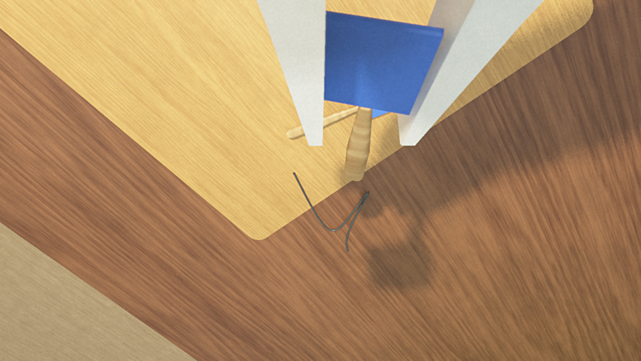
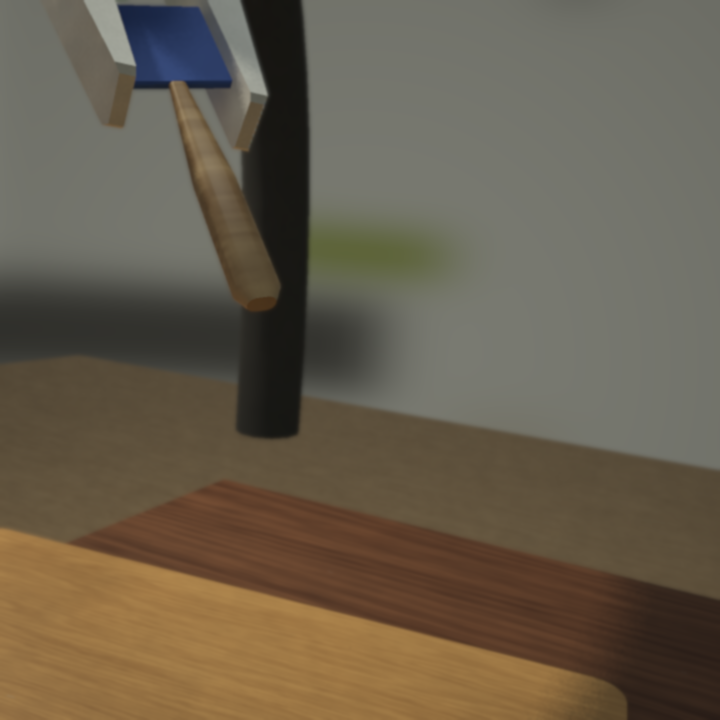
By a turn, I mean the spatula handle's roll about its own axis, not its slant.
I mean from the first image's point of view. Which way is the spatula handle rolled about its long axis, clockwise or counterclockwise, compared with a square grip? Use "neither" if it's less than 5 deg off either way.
Clockwise

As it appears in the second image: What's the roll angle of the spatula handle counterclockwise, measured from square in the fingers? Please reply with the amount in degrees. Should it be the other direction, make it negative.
13

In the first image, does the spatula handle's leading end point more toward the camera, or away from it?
Away
